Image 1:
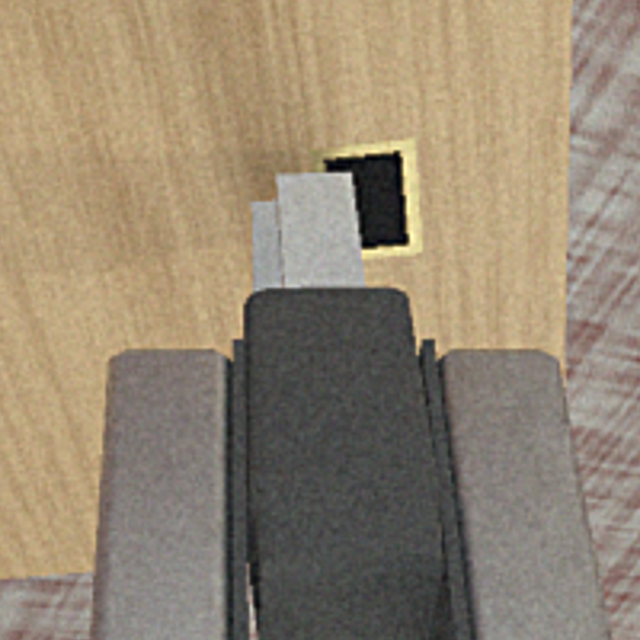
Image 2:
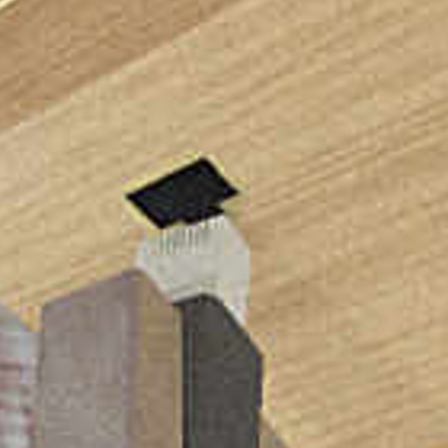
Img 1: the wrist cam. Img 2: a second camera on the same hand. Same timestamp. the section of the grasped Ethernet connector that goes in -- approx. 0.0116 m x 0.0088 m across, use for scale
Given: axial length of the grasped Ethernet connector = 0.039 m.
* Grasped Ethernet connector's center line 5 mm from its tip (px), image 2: (190,276)

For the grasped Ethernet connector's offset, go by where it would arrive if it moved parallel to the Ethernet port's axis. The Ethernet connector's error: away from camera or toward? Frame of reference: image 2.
Away from the camera.

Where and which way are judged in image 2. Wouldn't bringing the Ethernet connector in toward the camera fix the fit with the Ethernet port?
Yes
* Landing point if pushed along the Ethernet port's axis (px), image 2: (197,227)
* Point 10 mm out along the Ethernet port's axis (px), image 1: (376,279)
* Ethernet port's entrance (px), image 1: (367,203)

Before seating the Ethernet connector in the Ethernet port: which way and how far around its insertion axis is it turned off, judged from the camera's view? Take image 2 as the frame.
clockwise 8°
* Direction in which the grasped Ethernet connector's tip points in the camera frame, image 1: [-0.02, -0.67, 0.74]
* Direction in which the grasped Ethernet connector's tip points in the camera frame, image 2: [0.10, -0.74, 0.67]
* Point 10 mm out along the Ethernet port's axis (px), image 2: (172,257)

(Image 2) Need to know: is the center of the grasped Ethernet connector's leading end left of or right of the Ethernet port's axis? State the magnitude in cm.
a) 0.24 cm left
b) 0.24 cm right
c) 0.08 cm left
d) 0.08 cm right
b

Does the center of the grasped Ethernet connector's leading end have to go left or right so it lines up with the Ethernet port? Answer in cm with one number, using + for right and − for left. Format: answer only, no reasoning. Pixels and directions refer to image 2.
-0.24

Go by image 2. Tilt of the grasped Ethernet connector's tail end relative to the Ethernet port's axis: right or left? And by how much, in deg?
Right, 1°
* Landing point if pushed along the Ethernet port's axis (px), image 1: (309,195)
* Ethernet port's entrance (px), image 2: (181,194)
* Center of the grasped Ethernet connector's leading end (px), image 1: (311,218)
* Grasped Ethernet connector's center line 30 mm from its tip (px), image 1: (337,496)
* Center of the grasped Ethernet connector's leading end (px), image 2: (194,245)

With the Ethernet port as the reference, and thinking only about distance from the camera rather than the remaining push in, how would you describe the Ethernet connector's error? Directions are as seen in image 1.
Closer to the camera than the target

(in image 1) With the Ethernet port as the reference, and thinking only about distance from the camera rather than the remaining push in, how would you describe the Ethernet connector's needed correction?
Further from the camera
